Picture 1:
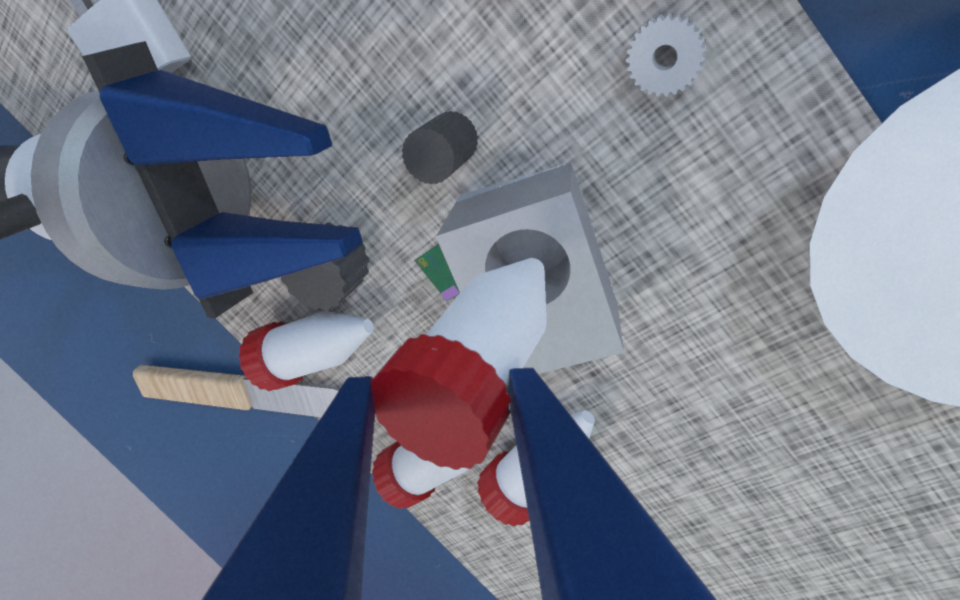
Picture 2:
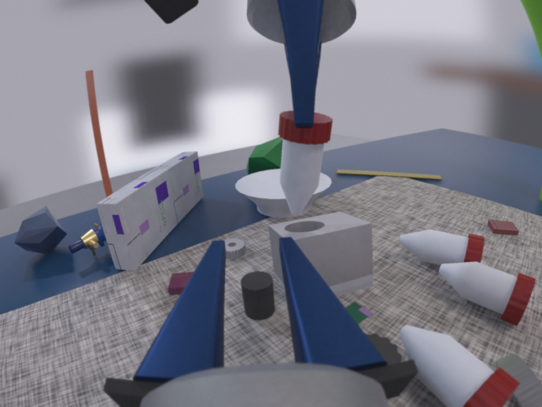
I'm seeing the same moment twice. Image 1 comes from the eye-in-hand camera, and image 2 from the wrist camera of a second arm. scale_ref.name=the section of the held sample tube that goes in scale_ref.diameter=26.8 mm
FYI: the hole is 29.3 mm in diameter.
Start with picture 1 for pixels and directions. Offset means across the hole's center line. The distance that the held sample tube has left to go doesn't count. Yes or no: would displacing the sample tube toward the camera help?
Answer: No
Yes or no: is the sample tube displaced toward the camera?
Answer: Yes
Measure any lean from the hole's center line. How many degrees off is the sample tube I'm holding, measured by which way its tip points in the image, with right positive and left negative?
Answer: 16°
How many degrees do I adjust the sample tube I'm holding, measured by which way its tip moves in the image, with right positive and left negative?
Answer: -16°
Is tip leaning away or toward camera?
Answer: toward
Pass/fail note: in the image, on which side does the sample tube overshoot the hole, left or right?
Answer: Right
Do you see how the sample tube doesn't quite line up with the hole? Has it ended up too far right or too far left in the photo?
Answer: It's ended up too far right.
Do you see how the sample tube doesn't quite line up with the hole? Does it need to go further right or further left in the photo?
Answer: It needs to go further left.
